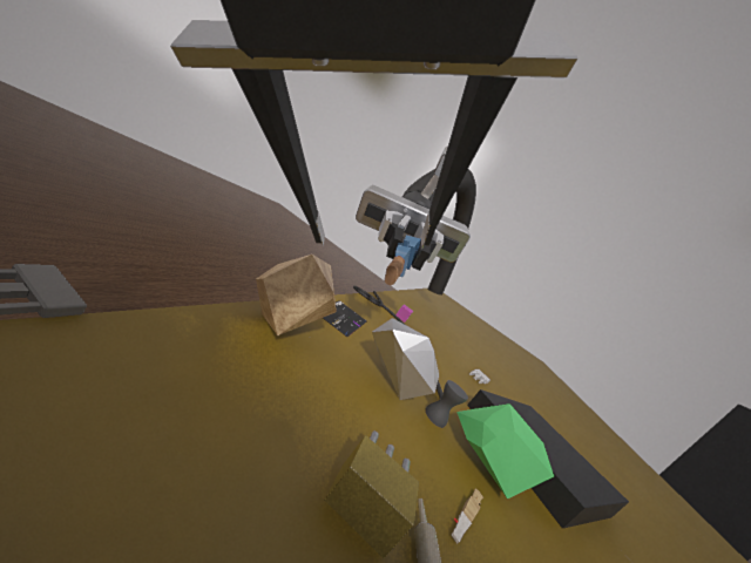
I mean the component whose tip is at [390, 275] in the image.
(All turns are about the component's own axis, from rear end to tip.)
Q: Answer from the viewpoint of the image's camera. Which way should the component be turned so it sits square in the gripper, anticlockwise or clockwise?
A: clockwise
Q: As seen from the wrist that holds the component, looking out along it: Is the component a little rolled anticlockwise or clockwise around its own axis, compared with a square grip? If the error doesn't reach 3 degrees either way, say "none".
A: clockwise
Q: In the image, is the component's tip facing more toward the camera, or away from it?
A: toward
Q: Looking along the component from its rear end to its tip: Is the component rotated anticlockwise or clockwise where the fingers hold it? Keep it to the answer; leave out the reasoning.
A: clockwise
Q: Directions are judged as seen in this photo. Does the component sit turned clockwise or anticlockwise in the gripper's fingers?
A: anticlockwise
